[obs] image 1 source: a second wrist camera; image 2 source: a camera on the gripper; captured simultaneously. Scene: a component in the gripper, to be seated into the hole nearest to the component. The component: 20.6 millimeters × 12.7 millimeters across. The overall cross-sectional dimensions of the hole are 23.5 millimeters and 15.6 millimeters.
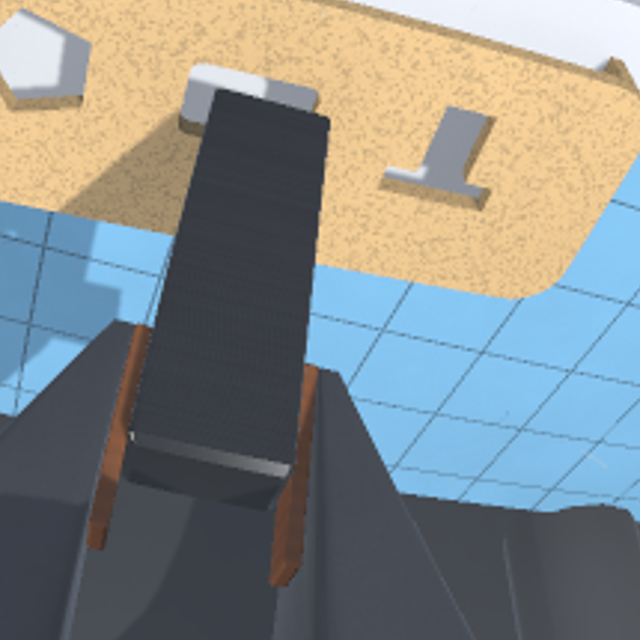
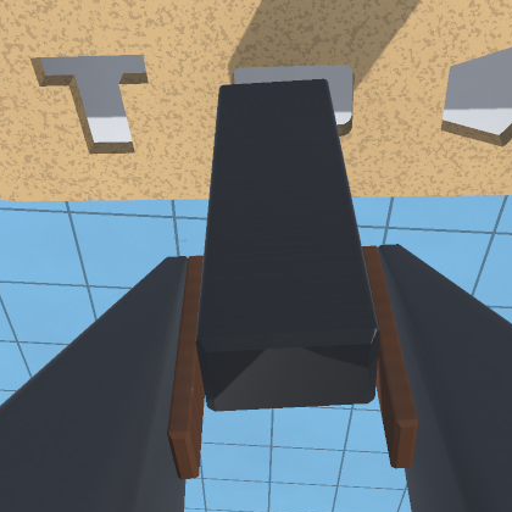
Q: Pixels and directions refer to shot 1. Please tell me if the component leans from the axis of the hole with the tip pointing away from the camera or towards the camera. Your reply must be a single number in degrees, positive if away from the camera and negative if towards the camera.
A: -4
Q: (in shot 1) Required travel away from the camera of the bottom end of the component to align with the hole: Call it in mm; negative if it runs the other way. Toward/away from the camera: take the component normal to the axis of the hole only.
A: -0.7
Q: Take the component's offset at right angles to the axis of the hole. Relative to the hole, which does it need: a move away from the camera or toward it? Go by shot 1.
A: toward
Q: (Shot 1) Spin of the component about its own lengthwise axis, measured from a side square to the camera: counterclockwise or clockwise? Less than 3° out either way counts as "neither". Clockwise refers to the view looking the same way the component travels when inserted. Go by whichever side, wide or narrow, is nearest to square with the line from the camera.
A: clockwise
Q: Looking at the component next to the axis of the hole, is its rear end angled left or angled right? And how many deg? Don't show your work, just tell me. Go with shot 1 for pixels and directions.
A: left, 5°
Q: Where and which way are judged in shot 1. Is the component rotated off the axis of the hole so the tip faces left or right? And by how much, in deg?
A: right, 5°
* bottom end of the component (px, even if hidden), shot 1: (266, 124)
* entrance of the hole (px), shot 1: (248, 111)
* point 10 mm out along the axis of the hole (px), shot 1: (245, 144)
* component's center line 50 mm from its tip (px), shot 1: (223, 355)
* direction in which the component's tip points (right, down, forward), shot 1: [0.02, -0.70, 0.71]
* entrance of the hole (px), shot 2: (293, 103)
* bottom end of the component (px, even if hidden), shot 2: (274, 110)
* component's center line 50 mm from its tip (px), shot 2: (283, 272)
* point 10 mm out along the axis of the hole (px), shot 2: (291, 131)
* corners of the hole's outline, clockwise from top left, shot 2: (230, 67), (354, 64), (352, 136), (237, 138)
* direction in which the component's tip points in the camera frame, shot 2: [-0.02, -0.65, 0.76]
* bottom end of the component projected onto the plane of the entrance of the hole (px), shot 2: (275, 103)
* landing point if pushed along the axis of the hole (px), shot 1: (266, 116)
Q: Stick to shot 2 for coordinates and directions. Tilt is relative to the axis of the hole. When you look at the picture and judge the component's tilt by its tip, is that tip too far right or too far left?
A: The tip is too far left.
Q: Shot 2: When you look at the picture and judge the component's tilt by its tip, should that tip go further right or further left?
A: The tip should go further right.
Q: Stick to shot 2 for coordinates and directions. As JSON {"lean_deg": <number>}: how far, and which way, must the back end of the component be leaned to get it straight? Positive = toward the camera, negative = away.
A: {"lean_deg": -6}
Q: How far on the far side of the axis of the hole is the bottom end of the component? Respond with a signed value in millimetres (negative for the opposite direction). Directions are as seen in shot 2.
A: 0.3
